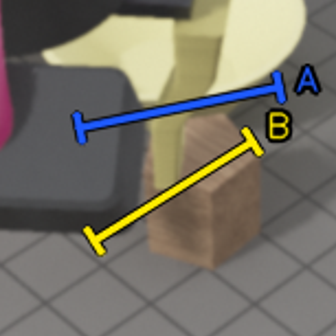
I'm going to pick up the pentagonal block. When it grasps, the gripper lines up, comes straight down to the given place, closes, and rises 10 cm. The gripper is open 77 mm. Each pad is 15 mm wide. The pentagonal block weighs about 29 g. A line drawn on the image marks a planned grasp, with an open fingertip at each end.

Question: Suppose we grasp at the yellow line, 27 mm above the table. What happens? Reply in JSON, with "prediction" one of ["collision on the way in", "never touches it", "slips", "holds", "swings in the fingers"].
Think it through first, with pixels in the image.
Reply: Open fingertips: (94, 240) and (252, 141)
Way in: clear.
The fingers overlap it by 14 mm from their tips.
Width at the pads: 41 mm
Once gripped, the pads press on it head-on.
Weight: about 29 g
Center of mass: (199, 190), 2 mm horizontally from the middle of where it's gripped
The pads can hold that.
Answer: {"prediction": "holds"}
